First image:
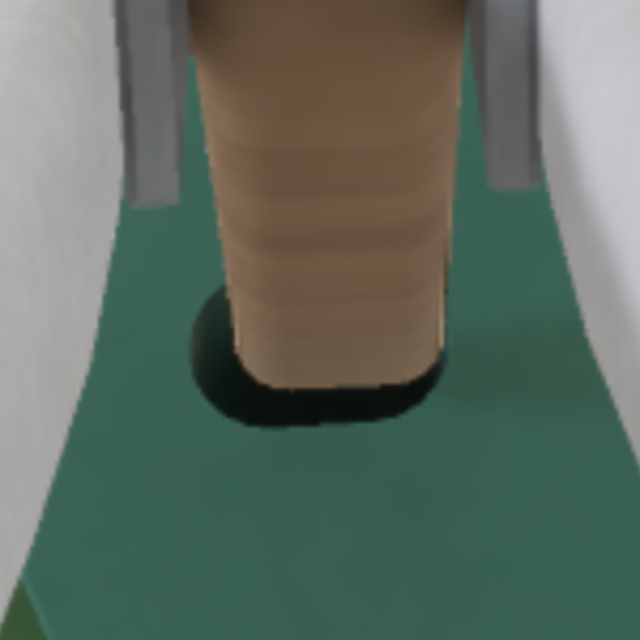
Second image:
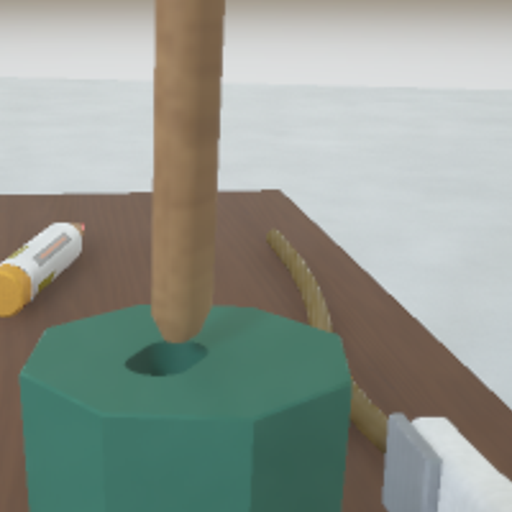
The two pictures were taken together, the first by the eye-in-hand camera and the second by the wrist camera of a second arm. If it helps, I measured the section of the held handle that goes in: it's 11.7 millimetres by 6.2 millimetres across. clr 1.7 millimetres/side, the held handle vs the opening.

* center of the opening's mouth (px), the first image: (319, 344)
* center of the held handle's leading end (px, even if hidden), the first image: (340, 353)
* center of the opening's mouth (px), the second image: (167, 357)
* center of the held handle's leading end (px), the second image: (181, 334)
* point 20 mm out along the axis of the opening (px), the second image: (167, 218)
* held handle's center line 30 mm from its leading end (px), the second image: (187, 116)
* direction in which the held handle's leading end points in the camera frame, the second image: [-0.02, 0.89, 0.45]
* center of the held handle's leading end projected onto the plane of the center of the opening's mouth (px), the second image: (181, 356)
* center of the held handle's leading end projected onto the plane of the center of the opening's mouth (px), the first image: (341, 371)
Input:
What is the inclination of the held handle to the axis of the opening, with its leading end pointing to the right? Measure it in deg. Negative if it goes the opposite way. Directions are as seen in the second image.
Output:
-1
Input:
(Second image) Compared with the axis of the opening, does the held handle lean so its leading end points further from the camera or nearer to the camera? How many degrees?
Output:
further, 1°
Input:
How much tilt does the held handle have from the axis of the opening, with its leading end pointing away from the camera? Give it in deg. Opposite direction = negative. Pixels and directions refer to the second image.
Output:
1
